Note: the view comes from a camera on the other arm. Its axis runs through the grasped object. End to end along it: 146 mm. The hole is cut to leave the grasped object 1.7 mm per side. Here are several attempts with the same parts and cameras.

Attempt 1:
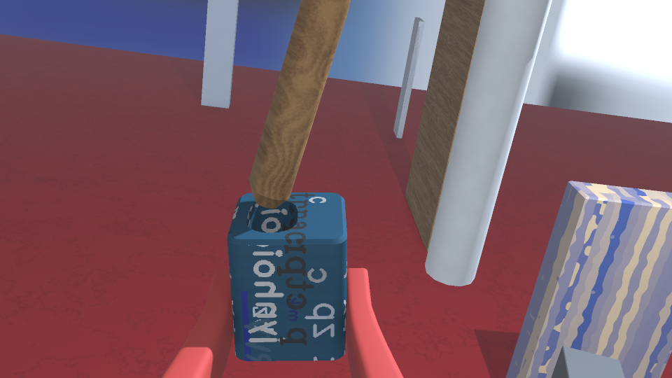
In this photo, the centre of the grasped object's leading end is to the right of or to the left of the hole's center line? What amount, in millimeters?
Left, 2 mm

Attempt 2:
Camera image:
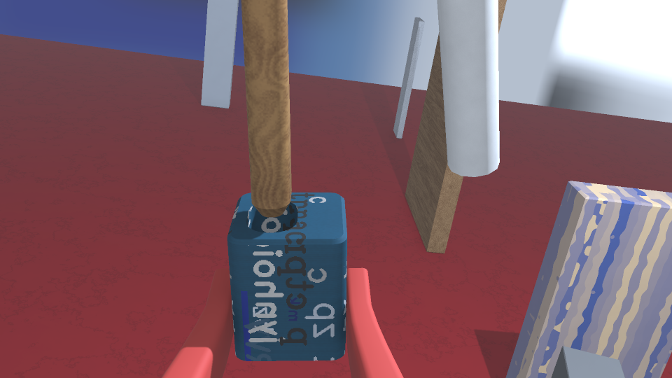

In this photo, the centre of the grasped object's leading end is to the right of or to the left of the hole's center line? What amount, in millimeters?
0 mm

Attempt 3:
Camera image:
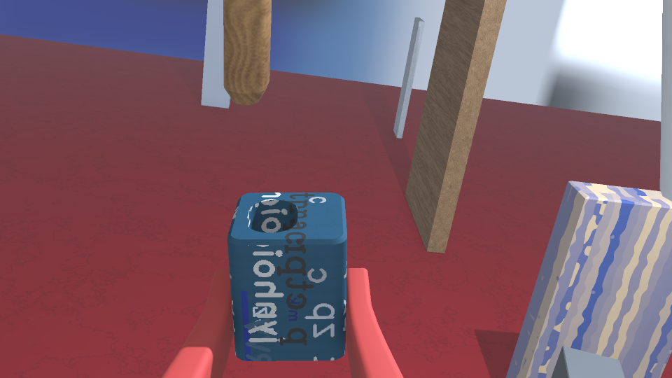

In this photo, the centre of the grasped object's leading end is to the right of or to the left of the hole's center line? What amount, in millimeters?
Left, 5 mm

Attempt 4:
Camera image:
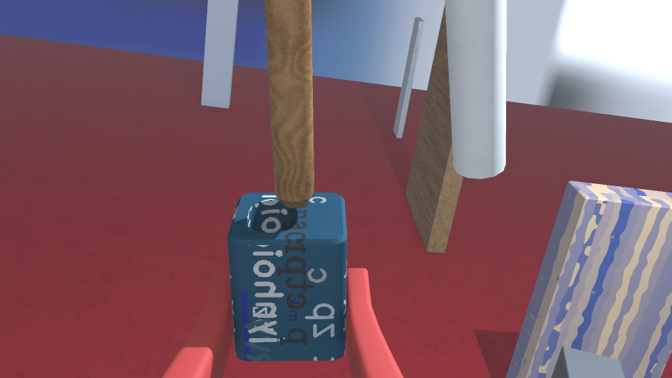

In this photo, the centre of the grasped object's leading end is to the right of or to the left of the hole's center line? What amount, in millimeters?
Right, 6 mm

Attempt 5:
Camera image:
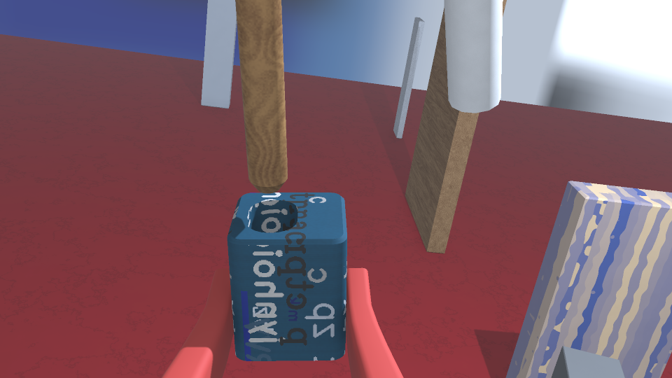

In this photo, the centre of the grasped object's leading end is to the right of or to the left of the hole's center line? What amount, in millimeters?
Left, 1 mm

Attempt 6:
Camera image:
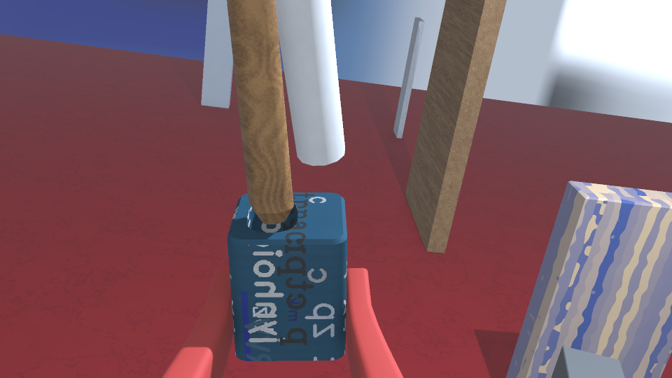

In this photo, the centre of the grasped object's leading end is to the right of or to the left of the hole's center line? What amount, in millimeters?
0 mm

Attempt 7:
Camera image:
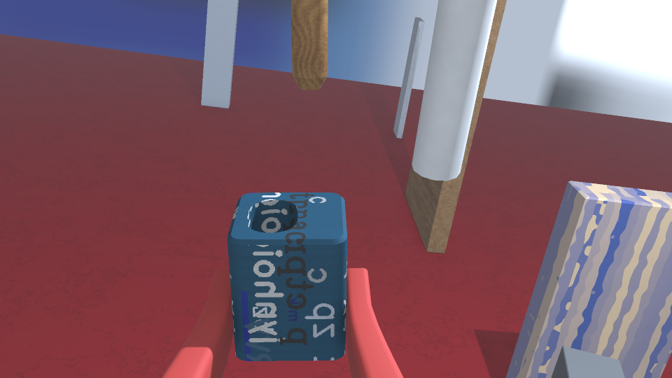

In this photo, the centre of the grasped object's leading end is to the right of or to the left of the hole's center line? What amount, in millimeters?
Right, 12 mm

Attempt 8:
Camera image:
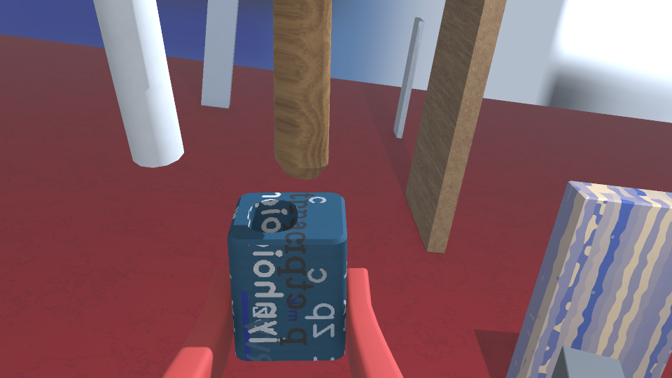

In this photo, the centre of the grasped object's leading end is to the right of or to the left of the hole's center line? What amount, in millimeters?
Right, 8 mm
